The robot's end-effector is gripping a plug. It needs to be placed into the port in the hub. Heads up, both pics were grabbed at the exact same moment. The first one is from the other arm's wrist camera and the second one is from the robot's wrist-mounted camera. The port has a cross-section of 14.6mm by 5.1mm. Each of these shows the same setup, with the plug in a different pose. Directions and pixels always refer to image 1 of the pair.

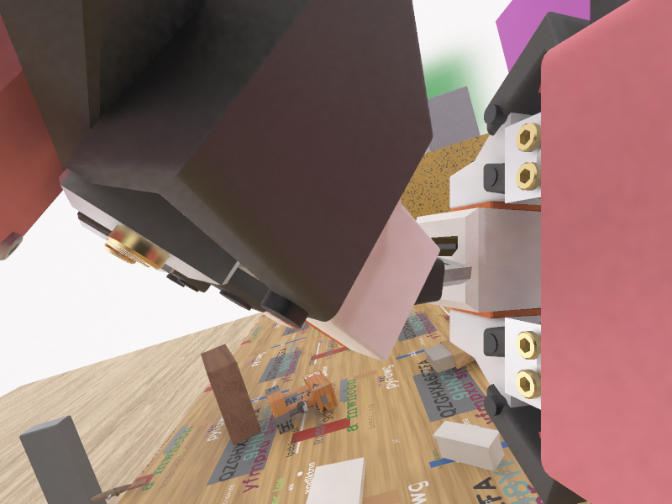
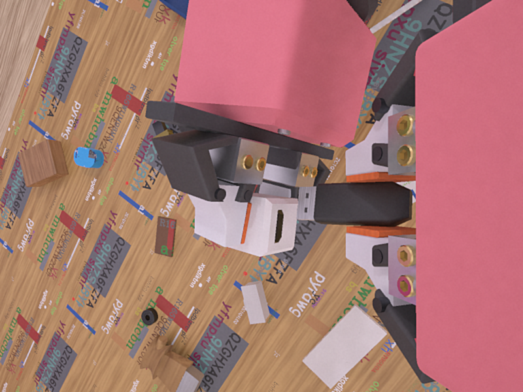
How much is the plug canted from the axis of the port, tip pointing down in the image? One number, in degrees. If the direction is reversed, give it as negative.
-3.8

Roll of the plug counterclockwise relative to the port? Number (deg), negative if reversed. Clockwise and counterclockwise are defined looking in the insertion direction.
-12.4
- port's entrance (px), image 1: (439, 246)

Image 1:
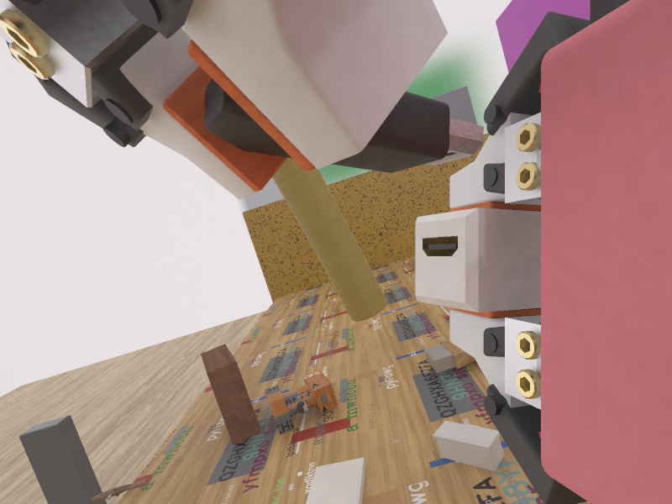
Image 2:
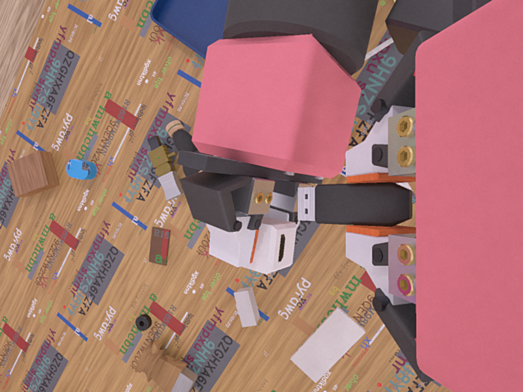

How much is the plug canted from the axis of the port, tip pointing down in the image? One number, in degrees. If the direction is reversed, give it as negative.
1.8

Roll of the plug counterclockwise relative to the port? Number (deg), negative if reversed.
0.0
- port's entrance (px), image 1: (439, 246)

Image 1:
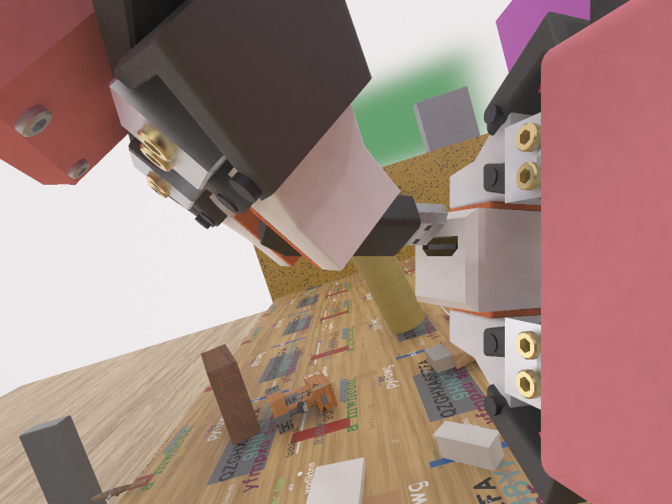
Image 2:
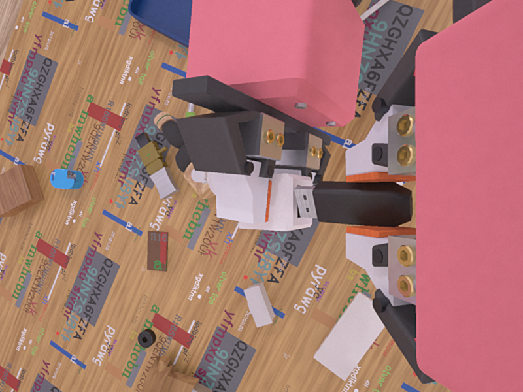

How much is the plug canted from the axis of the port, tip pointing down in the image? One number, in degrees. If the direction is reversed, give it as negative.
-0.1

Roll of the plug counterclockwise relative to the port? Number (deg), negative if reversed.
30.6
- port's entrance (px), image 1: (439, 246)

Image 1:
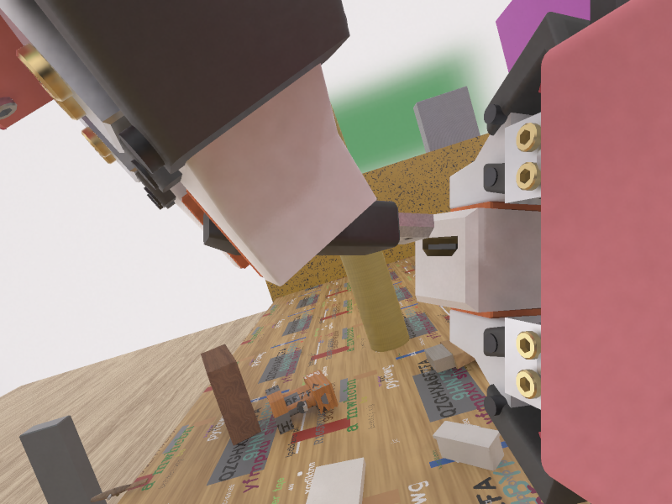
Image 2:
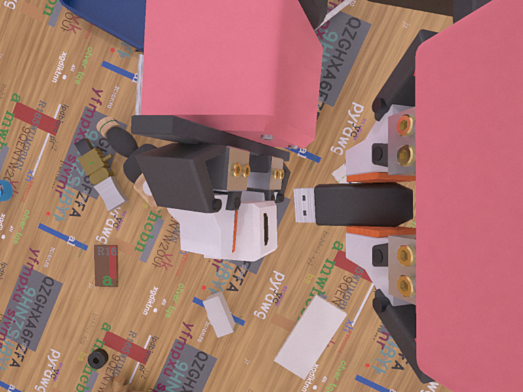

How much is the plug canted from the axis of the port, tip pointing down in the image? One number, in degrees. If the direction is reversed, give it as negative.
0.0

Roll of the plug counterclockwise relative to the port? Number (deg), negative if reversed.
7.3
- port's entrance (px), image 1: (439, 246)
